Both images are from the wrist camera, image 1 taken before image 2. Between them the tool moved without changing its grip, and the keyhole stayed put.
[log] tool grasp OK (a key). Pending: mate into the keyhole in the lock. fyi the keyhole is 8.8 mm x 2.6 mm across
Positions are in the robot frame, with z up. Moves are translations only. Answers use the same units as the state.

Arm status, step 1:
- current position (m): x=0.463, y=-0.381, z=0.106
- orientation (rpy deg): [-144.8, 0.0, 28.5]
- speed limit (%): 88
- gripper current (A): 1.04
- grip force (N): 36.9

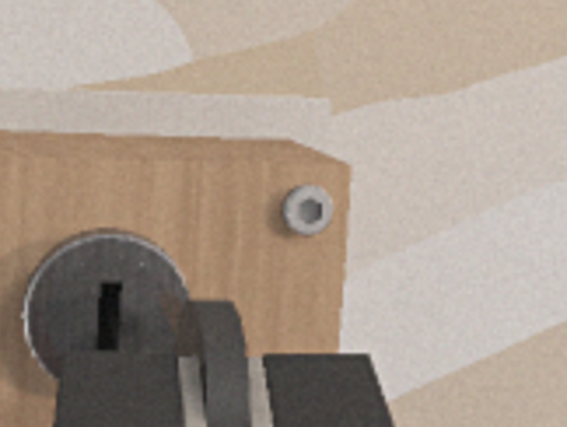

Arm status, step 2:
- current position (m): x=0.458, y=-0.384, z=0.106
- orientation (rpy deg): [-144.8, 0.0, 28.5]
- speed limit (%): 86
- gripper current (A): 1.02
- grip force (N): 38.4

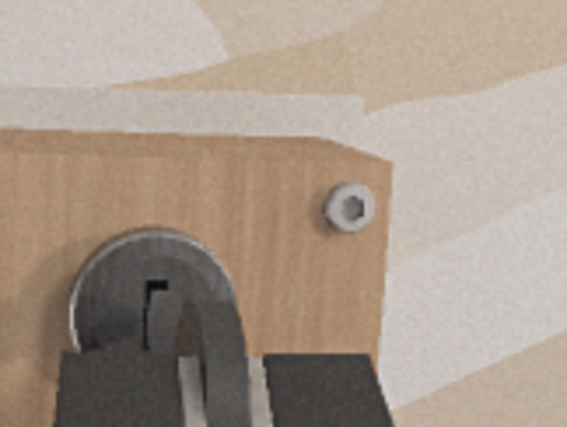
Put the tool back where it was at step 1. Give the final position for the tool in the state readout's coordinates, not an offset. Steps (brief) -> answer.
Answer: Now at x=0.458, y=-0.384, z=0.106
Move by x=0.005, y=0.003, z=0.000
x: 0.458 + 0.005 = 0.463
y: -0.384 + 0.003 = -0.381
z: 0.106 + 0.000 = 0.106
=> x=0.463, y=-0.381, z=0.106
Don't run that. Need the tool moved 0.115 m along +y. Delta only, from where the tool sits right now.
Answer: x=0.000, y=0.115, z=0.000
